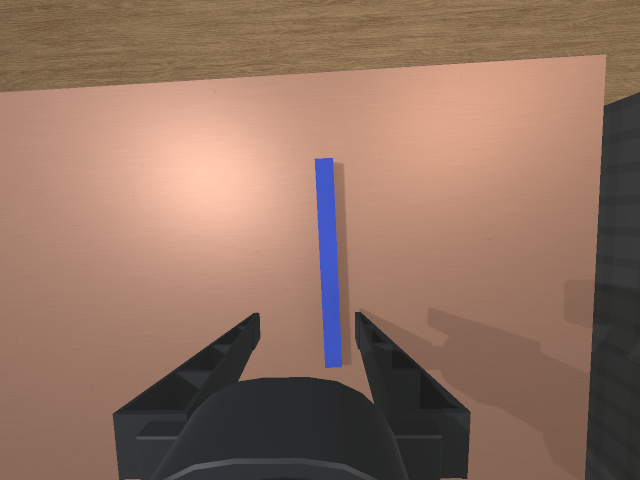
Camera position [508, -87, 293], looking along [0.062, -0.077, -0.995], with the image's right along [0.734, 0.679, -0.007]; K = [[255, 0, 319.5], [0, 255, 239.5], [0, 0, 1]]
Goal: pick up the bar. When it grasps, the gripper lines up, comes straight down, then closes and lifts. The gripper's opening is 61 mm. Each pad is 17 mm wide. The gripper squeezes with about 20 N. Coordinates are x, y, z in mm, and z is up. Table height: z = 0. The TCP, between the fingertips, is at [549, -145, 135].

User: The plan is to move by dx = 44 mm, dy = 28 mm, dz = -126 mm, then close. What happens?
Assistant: A finger hits the bar on the way in.

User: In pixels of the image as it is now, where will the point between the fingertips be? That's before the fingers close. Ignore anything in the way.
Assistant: [358, 285]

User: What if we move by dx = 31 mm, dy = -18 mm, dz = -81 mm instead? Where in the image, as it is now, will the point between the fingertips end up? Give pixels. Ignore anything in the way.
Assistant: [322, 322]

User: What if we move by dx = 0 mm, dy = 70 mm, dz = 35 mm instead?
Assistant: [399, 255]

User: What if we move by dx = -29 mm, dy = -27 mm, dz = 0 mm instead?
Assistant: [245, 324]

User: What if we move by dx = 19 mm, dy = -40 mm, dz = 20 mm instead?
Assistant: [283, 409]
